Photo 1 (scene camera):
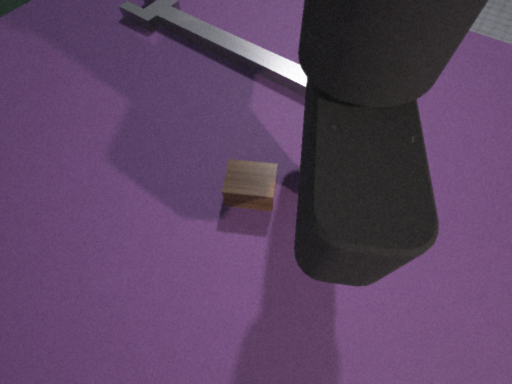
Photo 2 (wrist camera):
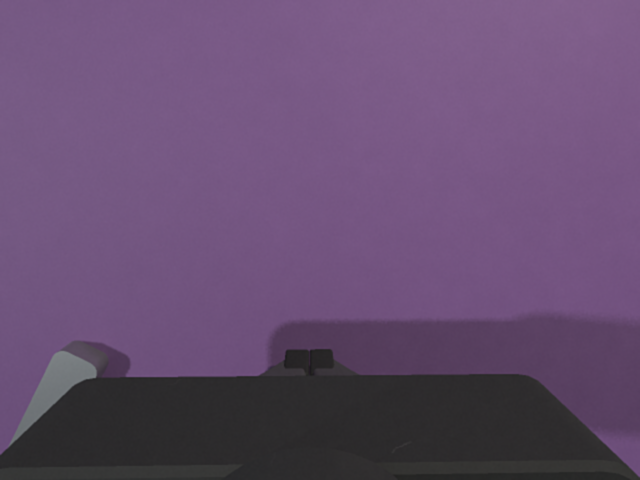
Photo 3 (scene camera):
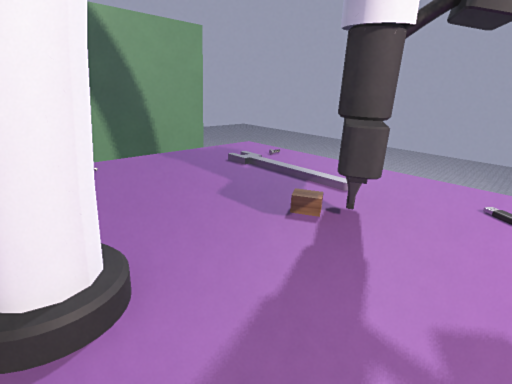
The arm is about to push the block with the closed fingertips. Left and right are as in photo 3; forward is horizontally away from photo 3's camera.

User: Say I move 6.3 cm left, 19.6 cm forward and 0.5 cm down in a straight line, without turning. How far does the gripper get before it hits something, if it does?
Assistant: About 13.0 cm
